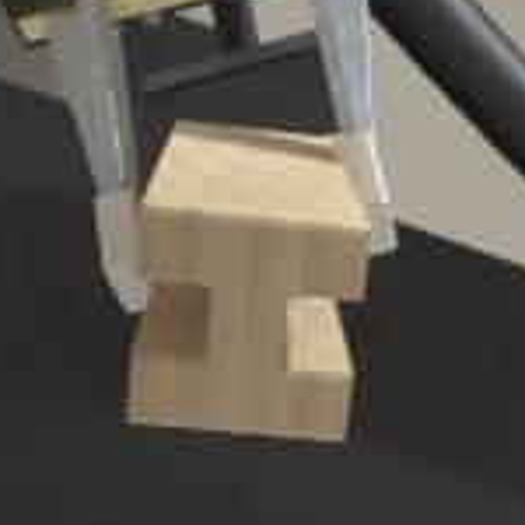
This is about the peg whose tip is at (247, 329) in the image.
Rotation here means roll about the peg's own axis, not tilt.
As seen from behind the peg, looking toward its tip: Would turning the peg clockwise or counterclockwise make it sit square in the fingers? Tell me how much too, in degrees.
clockwise, 21 degrees
